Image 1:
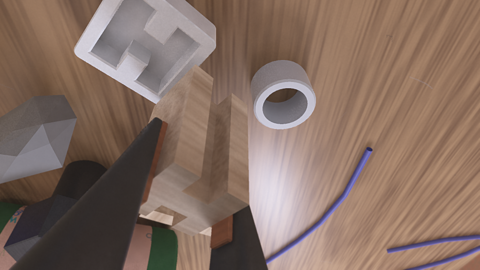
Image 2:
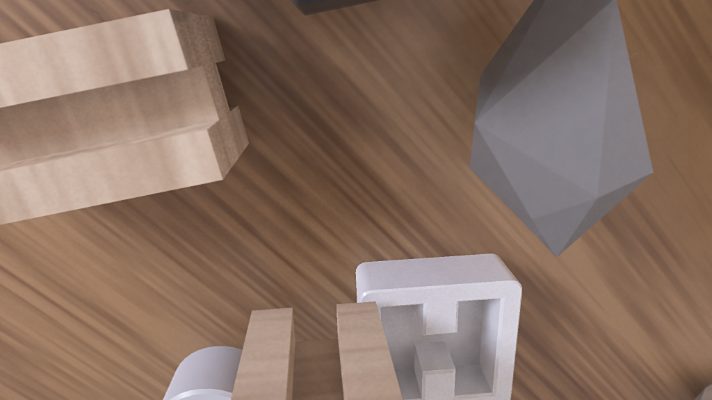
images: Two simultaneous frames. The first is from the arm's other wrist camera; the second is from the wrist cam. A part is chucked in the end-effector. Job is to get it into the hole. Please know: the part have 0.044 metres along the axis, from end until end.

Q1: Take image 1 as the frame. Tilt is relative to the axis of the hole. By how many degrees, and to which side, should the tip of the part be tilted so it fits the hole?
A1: 3° to the left
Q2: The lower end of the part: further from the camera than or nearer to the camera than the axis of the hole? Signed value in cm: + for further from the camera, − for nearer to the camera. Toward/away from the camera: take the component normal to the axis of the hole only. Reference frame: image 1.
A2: 1.59
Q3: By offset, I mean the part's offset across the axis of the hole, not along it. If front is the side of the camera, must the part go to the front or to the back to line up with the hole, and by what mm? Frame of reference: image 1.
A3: To the front, 15.9 mm.
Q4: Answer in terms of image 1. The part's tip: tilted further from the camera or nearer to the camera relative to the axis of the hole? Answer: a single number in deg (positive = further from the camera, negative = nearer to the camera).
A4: -2
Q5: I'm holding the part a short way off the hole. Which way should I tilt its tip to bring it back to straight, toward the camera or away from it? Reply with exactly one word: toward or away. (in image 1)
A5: away
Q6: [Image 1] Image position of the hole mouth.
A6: (145, 49)
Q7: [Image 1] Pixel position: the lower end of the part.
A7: (200, 105)
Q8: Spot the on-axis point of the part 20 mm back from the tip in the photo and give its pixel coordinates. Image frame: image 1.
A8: (194, 142)
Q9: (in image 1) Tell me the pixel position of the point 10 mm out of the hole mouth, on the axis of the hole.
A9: (139, 64)
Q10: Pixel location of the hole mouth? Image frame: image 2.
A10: (440, 353)
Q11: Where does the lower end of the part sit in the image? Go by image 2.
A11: (317, 358)
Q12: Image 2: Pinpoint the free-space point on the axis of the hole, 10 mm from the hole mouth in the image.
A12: (451, 386)
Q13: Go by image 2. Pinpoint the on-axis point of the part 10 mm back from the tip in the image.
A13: (318, 391)
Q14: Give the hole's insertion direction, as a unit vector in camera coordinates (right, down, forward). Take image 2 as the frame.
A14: [-0.06, -0.35, 0.94]
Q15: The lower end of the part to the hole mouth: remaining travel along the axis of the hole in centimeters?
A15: 0.35 cm
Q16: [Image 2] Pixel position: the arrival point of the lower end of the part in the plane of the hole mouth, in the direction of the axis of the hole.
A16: (318, 347)
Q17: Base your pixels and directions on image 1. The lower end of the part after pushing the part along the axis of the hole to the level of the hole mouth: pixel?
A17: (201, 99)
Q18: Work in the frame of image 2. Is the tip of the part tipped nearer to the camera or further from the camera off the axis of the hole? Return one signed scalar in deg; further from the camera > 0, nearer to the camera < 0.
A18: 3
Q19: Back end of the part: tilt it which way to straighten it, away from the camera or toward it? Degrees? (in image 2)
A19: Away from the camera, 3°
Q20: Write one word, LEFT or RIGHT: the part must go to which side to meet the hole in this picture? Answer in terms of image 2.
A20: RIGHT
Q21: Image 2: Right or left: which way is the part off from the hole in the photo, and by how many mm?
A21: Left, 26.7 mm
